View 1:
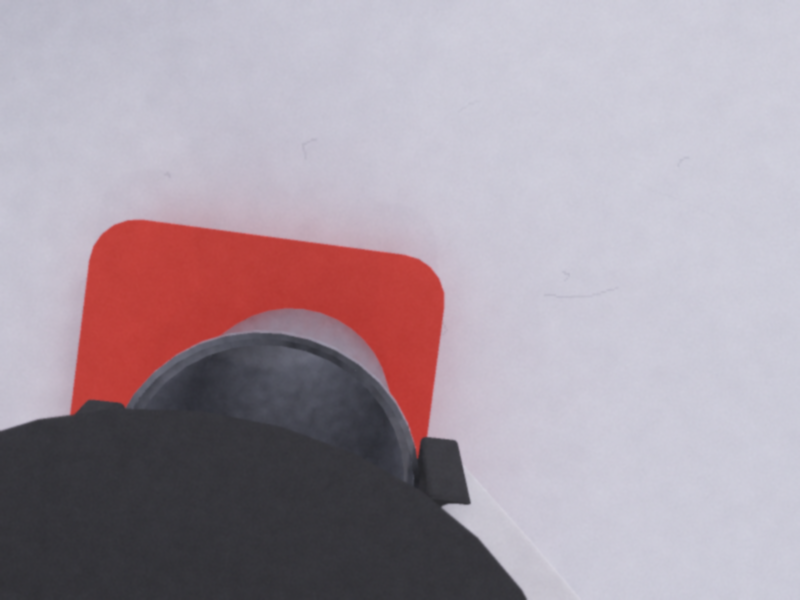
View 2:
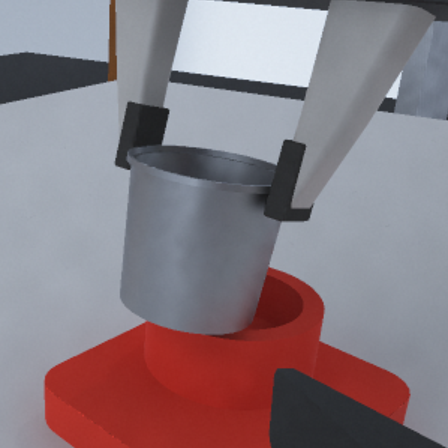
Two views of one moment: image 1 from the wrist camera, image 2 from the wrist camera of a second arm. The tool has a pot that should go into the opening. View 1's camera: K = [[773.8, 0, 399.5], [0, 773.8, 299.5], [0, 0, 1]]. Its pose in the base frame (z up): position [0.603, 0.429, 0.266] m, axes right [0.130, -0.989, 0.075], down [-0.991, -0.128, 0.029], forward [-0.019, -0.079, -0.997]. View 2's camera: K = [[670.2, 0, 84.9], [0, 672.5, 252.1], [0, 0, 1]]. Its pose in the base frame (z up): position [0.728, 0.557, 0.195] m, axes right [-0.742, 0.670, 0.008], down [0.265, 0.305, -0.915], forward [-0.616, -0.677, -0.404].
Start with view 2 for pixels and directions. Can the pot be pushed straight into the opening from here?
No. Tilt the pot's rear end 5° left and 5° toward the camera, pivoting on its leading end. Shift the pot 15.7 mm right and 17.1 mm away from the camera. Then push it straight in.
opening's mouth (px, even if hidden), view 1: (268, 498)
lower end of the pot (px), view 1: (292, 404)
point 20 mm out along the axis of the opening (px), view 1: (259, 526)
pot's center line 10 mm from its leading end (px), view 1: (287, 417)
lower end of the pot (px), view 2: (185, 303)
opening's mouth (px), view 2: (234, 295)
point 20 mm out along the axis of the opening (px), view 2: (239, 242)
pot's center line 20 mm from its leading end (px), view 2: (196, 245)
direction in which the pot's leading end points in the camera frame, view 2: [-0.12, 0.94, 0.33]
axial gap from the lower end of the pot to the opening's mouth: 4.0 mm
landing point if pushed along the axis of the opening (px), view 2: (185, 314)
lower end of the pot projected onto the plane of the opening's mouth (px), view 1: (293, 401)

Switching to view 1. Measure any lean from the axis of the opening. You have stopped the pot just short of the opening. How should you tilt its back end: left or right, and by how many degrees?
Right, 2°

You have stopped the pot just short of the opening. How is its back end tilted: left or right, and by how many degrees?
Left, 2°

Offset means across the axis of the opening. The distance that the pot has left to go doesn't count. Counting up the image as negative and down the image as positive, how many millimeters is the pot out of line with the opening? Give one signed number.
-22.5 mm

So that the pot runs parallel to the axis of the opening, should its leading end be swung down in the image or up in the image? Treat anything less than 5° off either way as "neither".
down

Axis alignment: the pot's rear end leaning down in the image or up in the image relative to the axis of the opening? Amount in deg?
7° down
